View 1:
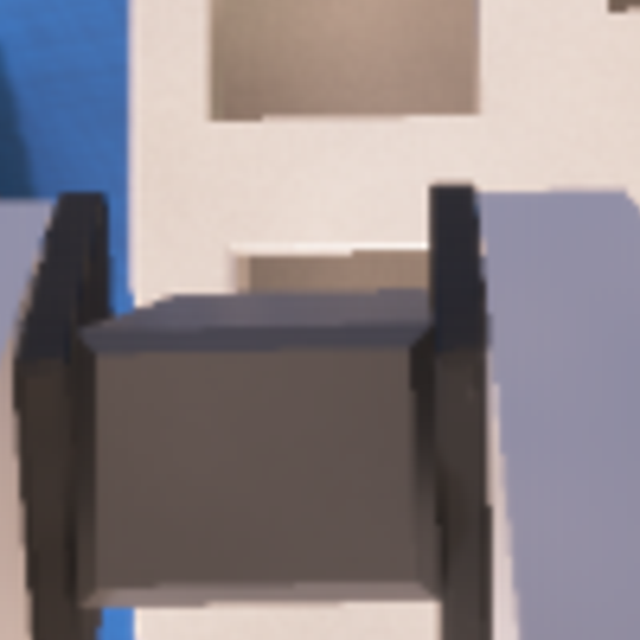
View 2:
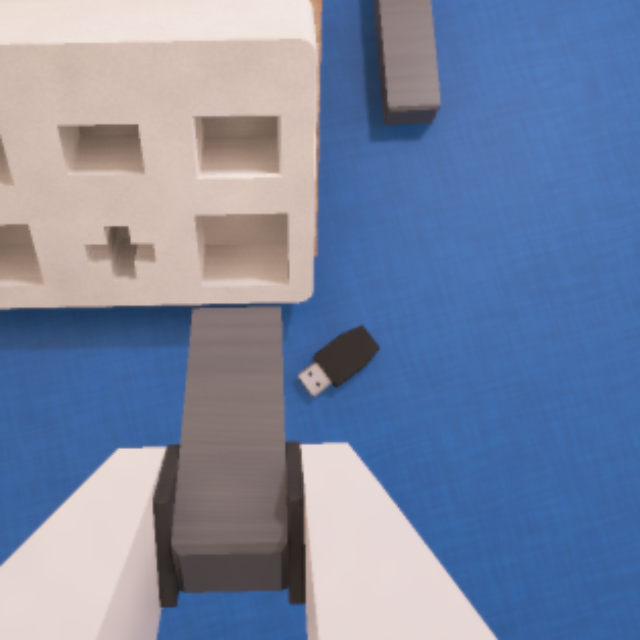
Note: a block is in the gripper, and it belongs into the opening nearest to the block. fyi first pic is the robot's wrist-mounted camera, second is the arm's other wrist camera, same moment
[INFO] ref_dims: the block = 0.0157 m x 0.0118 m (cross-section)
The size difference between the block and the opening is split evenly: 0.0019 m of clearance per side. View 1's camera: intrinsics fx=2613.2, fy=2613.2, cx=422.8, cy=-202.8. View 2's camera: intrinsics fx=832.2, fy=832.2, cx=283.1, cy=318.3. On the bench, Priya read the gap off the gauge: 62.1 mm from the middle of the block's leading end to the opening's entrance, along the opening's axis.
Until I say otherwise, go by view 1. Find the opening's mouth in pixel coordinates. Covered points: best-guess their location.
x=349, y=343
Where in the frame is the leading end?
x=302, y=387
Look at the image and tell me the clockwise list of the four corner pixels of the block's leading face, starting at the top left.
x=191, y=309, x=411, y=304, x=414, y=466, x=193, y=471
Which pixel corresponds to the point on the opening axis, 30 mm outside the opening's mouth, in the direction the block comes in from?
x=339, y=363
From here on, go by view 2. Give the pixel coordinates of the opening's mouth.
x=237, y=147
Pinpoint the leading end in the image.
x=238, y=328
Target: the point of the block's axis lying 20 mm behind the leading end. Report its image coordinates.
x=236, y=411
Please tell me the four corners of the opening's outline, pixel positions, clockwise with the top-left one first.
x=194, y=118, x=278, y=117, x=279, y=174, x=199, y=176
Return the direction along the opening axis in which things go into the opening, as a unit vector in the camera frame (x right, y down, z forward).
[-0.02, -0.68, 0.74]
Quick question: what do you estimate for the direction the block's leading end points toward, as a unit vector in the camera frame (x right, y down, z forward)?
[-0.02, -0.67, 0.74]
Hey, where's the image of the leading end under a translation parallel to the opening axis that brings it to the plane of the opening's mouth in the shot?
x=243, y=148
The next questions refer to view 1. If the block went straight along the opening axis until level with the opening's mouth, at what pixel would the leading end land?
x=332, y=341
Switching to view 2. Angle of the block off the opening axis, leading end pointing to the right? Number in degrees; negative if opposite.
0
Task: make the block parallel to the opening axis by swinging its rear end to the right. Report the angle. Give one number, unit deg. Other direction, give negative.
0
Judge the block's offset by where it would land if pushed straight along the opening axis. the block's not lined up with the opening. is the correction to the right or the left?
to the left
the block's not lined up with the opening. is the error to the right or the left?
to the right
